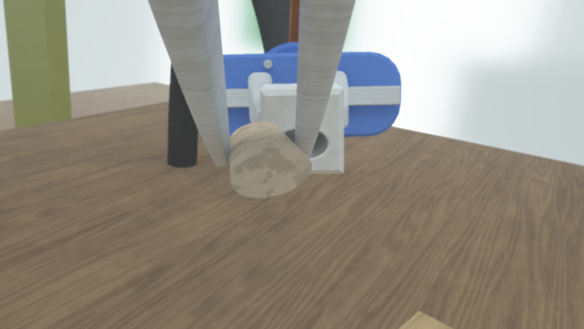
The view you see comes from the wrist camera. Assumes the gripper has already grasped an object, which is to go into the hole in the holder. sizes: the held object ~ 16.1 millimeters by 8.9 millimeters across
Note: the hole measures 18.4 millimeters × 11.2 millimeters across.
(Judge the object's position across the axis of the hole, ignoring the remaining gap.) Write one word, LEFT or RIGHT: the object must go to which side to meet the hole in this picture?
RIGHT
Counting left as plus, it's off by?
15 mm
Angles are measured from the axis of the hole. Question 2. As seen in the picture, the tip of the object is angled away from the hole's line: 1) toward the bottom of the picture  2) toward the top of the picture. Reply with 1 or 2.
1
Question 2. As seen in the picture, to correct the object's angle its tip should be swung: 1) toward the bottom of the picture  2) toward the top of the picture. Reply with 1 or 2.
2
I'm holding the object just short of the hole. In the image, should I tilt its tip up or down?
Up
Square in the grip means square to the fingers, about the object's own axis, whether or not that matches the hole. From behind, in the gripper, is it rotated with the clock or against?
against
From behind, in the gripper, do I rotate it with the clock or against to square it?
with
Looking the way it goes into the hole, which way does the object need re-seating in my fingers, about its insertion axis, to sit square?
Clockwise
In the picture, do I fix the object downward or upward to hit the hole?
Fix it downward in the picture.
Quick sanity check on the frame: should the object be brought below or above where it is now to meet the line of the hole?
Below
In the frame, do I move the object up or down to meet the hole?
down
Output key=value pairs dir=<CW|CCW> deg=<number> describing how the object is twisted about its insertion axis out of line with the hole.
dir=CCW deg=12
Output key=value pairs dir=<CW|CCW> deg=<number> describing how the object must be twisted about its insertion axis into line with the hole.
dir=CW deg=12
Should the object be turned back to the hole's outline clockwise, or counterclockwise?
clockwise
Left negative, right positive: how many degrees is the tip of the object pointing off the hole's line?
-8°
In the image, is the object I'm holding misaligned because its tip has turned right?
No
